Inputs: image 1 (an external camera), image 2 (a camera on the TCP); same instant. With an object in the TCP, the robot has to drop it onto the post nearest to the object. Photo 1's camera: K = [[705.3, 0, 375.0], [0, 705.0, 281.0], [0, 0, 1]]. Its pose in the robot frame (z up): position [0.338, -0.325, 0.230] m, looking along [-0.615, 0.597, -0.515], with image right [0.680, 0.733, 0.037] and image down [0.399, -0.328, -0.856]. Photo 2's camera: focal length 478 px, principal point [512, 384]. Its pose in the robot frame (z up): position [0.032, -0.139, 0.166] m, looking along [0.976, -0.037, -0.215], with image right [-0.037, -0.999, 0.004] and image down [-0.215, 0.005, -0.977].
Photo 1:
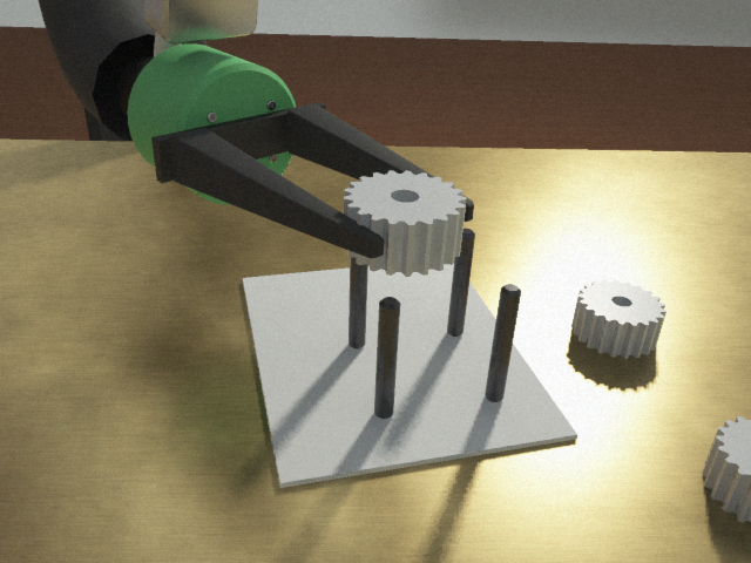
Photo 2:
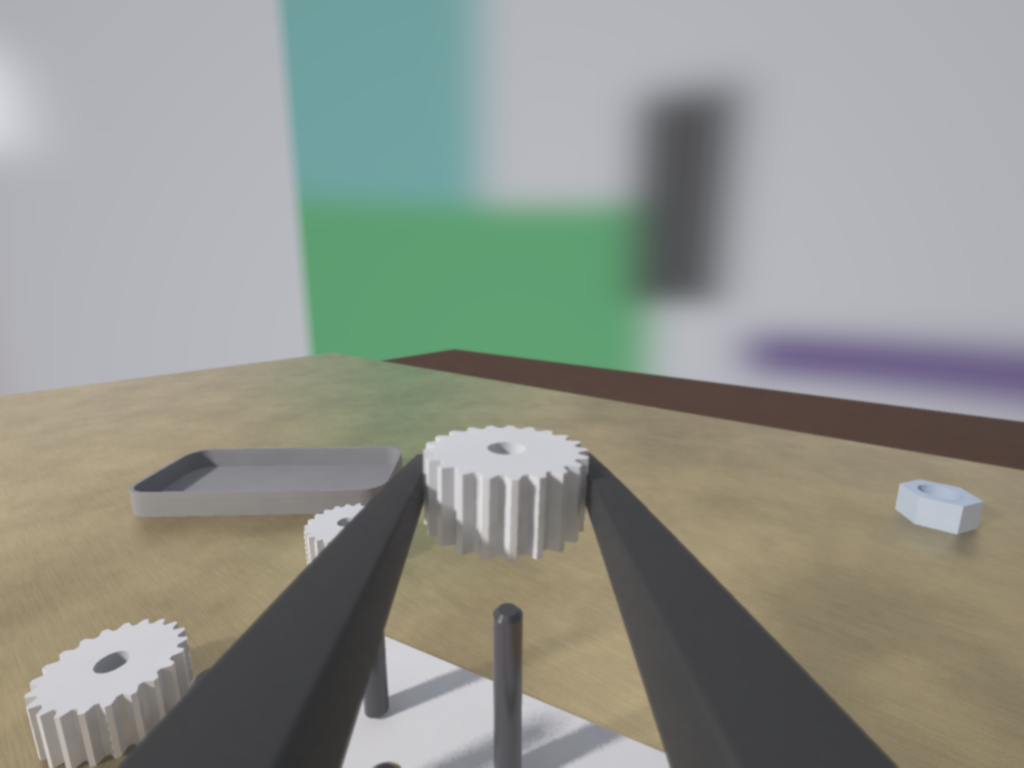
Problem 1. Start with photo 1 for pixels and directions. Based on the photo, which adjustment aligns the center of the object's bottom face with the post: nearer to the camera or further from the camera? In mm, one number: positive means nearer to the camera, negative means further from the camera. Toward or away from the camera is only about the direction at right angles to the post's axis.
-2.1

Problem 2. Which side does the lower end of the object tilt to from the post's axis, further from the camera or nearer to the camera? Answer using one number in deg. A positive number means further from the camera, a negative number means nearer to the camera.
+2

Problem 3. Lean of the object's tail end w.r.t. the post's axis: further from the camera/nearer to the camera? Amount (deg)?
2° nearer

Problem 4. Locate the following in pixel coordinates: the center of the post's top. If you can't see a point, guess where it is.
[390, 300]

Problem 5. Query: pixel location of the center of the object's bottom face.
[401, 244]

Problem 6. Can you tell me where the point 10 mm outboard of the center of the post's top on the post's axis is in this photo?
[391, 280]

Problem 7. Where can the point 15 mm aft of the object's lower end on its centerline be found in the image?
[404, 211]

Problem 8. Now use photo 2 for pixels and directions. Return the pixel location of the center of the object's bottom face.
[504, 517]

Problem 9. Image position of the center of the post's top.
[507, 609]

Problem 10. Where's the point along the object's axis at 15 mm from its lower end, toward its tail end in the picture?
[505, 470]

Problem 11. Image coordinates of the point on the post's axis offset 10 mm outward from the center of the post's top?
[508, 580]

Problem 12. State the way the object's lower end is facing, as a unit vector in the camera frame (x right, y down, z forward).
[-0.03, 0.98, 0.19]

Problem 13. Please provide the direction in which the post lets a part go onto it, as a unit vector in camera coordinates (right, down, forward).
[0.00, 0.98, 0.22]

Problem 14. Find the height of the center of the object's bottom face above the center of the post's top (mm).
28.4

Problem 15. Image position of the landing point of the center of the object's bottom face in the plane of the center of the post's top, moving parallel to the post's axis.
[504, 600]

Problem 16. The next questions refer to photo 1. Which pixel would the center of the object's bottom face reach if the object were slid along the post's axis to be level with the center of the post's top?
[398, 303]

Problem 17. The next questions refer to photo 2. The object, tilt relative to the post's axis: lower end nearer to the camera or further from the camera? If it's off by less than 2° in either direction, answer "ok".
ok

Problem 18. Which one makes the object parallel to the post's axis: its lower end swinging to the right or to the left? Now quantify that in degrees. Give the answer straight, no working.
1° right

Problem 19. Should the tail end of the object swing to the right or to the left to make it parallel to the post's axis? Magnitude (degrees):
1° left
